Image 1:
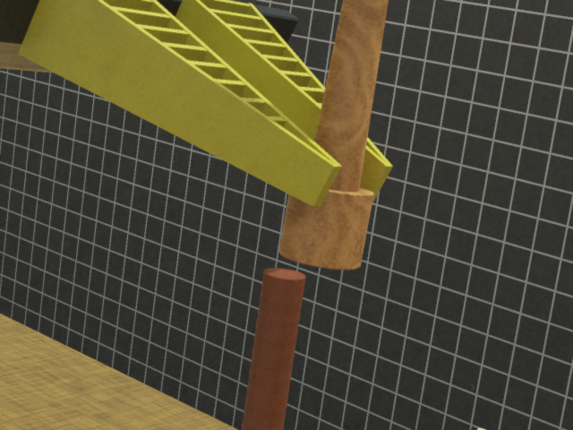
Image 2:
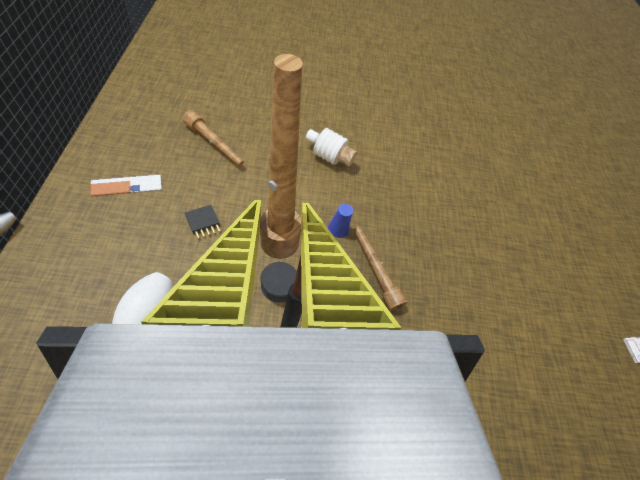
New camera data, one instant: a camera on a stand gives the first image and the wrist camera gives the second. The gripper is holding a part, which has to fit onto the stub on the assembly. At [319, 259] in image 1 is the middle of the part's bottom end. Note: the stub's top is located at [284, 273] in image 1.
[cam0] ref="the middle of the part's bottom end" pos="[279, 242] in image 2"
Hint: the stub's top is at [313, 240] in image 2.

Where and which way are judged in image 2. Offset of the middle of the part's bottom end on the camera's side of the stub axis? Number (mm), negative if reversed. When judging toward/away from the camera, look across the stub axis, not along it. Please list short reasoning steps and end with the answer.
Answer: Image 2: leading end at [279, 242], stub at [313, 240]
Image 1: leading end at [319, 259], stub at [284, 273]
Let g be the gap along the axis, d the offset away from image 2's camera, and s the offset to the right in image 2
s ≈ -15.2 mm
In image 2 it looks -5.1 mm out along the axis: 0.54 g + 0.84 d + 0.07 s = -5.1
In image 1 it looks 4.1 mm out along the axis: 0.97 g - 0.17 d - 0.18 s = 4.1
Solving: g = 0.5 mm, d = -5.1 mm
So: 5.1
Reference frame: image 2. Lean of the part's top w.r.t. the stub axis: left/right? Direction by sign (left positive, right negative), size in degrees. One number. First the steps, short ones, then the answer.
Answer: Leading end at [279, 242]
50 mm back along its center line: [283, 168]
If it were straight, that would be at [290, 169]
The difference has a component of 6.9 px left
At about 2.88 px/mm, that's 6.9 / 2.88 = 2.4 mm
Its top leans asin(2.4 / 50) = 3° that way, so its leading end points right
So: 3
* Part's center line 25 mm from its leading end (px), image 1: [339, 144]
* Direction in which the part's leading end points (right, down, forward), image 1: [-0.17, 0.97, 0.16]
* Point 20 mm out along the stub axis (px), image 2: [320, 216]
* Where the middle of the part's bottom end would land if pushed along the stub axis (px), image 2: [279, 242]
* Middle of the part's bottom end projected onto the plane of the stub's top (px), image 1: [319, 261]
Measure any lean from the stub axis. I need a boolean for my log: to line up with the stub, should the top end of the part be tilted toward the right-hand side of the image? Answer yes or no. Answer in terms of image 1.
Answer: no
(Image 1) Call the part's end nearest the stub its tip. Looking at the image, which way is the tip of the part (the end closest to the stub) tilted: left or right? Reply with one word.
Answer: left
